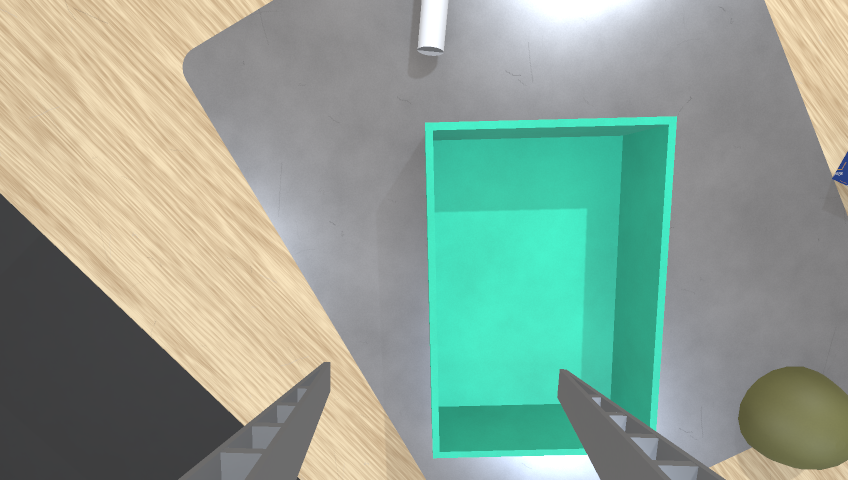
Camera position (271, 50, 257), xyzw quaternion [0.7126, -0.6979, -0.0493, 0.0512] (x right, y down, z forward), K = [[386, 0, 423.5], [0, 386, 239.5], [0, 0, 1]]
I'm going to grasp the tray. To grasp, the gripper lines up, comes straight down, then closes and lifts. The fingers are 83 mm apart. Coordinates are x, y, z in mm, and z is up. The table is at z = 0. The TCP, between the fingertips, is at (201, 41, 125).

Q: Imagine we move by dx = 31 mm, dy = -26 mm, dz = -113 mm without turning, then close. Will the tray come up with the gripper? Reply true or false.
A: true
